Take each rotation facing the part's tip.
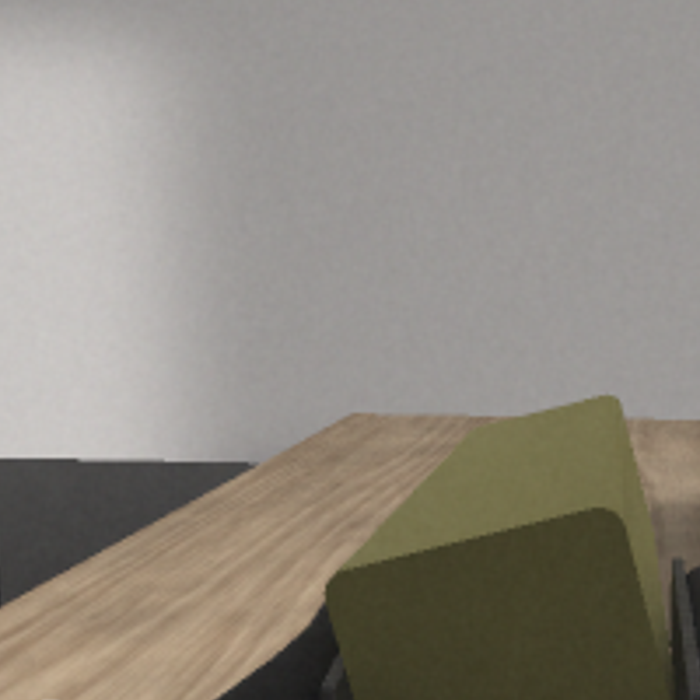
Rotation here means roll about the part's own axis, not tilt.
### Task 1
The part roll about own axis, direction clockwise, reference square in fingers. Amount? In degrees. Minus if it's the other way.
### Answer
+15
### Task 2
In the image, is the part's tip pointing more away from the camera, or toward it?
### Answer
Away
